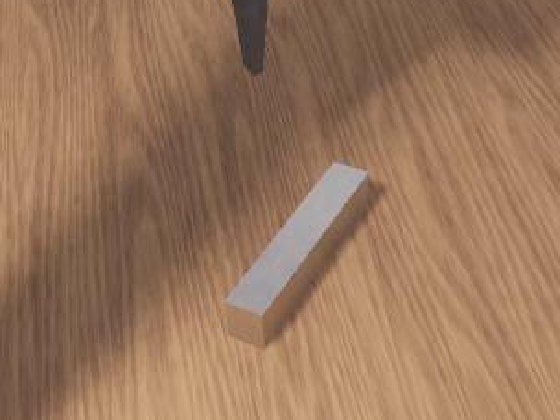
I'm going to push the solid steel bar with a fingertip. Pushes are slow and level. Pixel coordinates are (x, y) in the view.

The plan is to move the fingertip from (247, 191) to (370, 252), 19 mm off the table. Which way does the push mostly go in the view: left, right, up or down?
right

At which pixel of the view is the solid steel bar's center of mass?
(301, 250)

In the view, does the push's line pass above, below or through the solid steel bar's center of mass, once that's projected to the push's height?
Above it

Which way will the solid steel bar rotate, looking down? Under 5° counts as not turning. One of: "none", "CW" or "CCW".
CW
